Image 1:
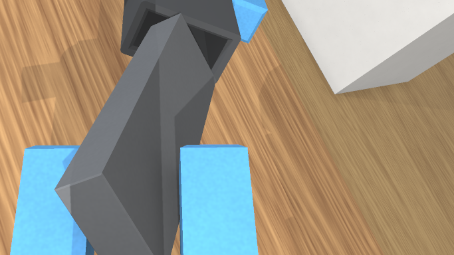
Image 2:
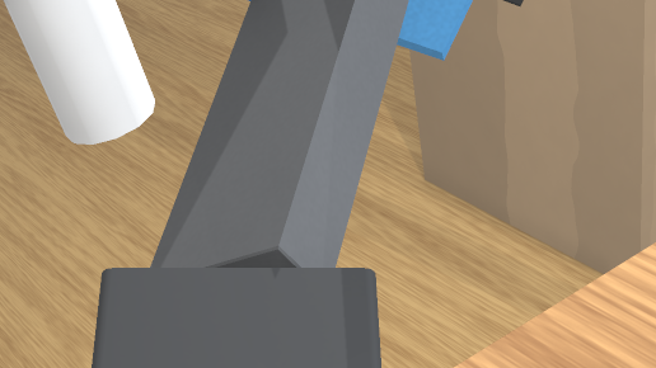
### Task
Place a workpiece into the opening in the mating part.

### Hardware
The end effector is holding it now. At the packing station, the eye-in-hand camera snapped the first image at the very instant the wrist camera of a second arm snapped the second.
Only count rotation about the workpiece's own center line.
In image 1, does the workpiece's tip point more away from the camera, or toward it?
Away
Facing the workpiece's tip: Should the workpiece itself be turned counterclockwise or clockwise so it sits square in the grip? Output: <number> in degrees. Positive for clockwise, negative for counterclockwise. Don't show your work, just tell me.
-28
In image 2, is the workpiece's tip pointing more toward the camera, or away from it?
Toward
